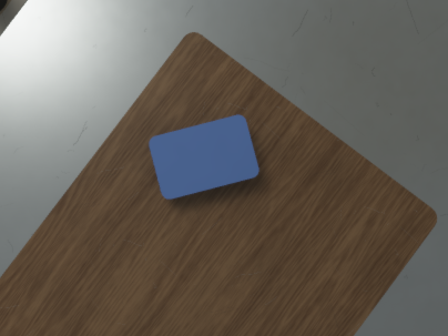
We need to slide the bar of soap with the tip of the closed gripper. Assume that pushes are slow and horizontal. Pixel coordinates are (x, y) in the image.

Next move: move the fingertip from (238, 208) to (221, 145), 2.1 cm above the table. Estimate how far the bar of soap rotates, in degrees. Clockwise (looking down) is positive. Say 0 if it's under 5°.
-42
